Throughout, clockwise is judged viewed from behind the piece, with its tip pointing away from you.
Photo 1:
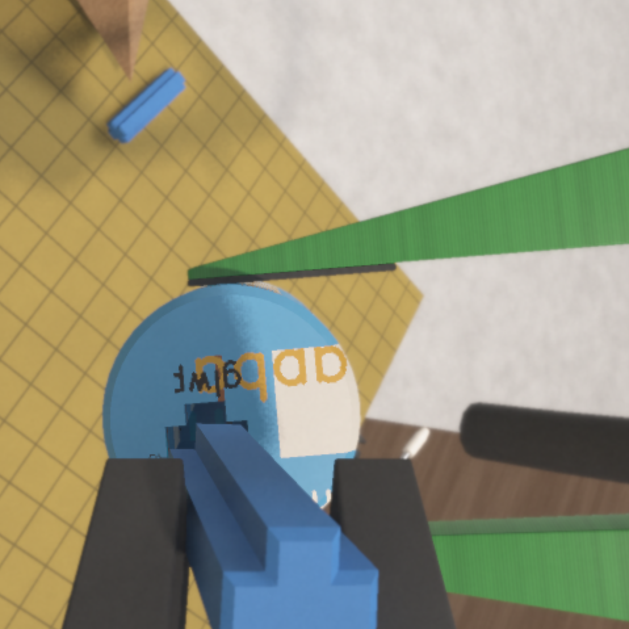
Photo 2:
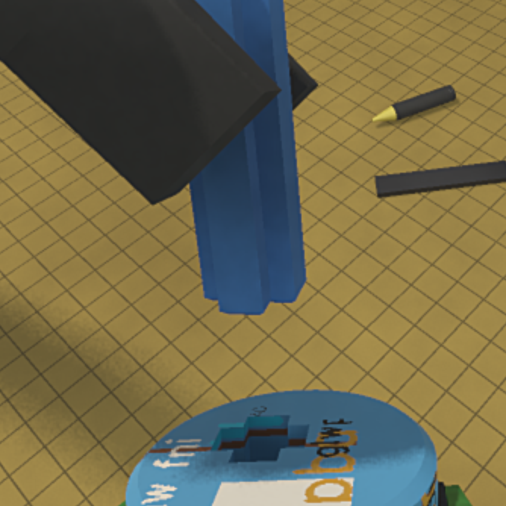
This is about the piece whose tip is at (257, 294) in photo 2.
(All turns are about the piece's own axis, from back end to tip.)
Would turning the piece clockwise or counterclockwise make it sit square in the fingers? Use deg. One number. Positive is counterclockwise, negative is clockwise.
3
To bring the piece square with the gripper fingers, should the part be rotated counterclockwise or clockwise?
Counterclockwise
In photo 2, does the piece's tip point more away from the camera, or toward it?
Away
